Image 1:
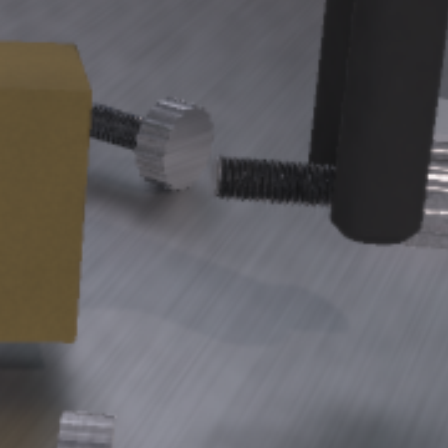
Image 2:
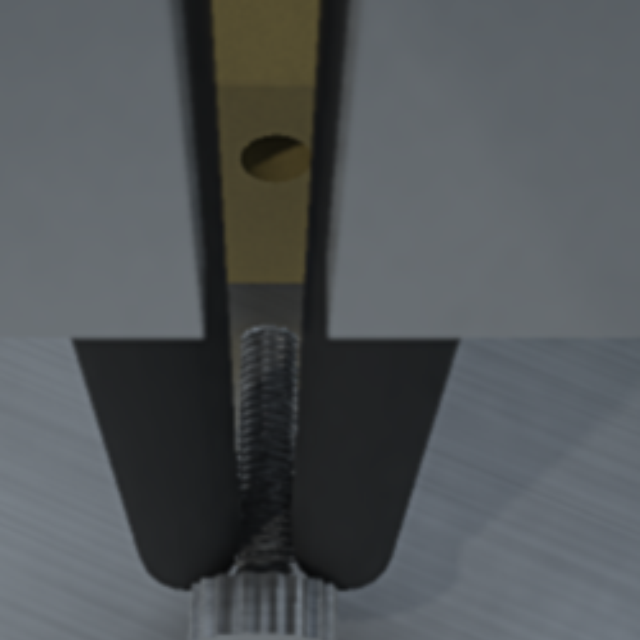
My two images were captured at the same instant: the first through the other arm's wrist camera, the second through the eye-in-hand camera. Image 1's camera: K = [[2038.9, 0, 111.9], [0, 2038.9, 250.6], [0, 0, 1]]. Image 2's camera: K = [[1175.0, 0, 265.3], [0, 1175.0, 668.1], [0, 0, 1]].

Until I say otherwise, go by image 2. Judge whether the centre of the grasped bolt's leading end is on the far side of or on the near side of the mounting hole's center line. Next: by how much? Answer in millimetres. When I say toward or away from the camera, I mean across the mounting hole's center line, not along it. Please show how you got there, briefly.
Image 2: leading end at (269, 338), mounting hole at (275, 159)
Image 1: leading end at (213, 177), mounting hole at (78, 142)
Let g be the gap along the axis, d the offset away from image 2's camera, and s the offset to the right in image 2
s ≈ -0.7 mm
In image 2 it looks 16.8 mm out along the axis: 0.79 g + 0.61 d = 16.8
In image 1 it looks 4.0 mm across the axis (down is positive): 0.95 d - 0.32 s = 4.0
Solving: g = 18.2 mm, d = 4.0 mm
So: 4.0 mm to the far side
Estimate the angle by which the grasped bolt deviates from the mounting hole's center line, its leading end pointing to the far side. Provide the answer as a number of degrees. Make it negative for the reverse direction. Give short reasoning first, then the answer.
If it were straight, the grasped bolt would be seen about 60° from end-on
It's seen about 63° from end-on
Its tail end leans 63 - 60 = 3° to the far side, so its leading end points to the near side
So: -3
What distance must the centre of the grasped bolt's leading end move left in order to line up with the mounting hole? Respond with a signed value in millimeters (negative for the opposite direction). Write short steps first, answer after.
Leading end at (269, 338), mounting hole at (275, 159)
Gap along the axis ≈ 18.1 mm
Pushed straight in, it lands at (269, 184)
Its miss has a component of 6.4 px left
Scale that way ≈ 9.59 px/mm
Offset = 6.4 / 9.59 = 0.7 mm
So: -0.7
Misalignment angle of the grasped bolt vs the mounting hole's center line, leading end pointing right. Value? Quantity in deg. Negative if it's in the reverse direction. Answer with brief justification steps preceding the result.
Leading end at (269, 338)
30 mm back along its center line: (263, 624)
If it were straight, that would be at (269, 620)
The difference has a component of 6.7 px left
At about 10.36 px/mm, that's 6.7 / 10.36 = 0.6 mm
Its tail end leans asin(0.6 / 30) = 1° that way, so its leading end points right
So: 1
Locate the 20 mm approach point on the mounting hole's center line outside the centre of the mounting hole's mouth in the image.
(276, 334)
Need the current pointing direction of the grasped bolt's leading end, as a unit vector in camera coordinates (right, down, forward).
[0.02, -0.98, 0.20]
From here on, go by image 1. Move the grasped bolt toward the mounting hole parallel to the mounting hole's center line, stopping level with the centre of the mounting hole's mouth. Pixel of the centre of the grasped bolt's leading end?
(76, 173)
